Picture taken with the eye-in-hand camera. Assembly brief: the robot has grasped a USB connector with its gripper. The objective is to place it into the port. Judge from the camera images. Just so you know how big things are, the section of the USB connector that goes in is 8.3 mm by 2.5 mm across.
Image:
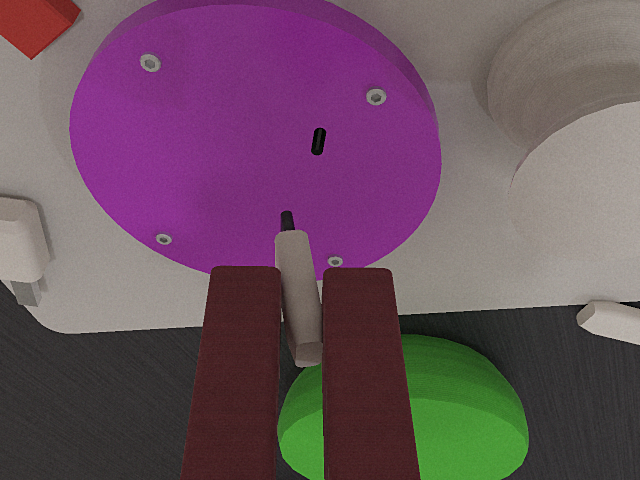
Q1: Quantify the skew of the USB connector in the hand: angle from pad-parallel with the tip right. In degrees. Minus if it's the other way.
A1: -8.8
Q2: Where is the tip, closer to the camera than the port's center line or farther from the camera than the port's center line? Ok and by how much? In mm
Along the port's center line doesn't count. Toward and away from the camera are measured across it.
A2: Farther, 1.2 mm
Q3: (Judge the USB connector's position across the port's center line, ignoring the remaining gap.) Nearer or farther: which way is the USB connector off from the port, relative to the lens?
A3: Farther
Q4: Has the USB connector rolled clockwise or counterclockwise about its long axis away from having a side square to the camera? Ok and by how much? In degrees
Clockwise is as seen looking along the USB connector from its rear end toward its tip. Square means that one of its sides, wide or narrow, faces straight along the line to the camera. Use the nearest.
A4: Clockwise, 6.5°
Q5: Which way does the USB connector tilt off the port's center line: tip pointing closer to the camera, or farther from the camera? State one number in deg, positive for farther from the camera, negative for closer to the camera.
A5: -1.8
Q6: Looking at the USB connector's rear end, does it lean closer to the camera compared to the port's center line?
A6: No
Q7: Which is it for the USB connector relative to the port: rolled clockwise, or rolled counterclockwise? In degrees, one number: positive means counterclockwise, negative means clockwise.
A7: +5.2
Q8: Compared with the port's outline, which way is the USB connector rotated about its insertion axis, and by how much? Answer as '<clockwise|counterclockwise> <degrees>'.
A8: counterclockwise 5.2
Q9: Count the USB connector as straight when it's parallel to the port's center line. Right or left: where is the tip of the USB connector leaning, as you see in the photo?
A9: left
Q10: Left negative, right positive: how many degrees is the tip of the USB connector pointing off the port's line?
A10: -12.9°
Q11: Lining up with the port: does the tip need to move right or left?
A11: Right
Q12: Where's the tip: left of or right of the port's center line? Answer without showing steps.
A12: Left
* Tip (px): (286, 222)
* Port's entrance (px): (318, 141)
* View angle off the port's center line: 40.6°
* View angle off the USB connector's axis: 50.7°
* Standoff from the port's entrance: 25.7 mm
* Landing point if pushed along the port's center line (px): (295, 143)
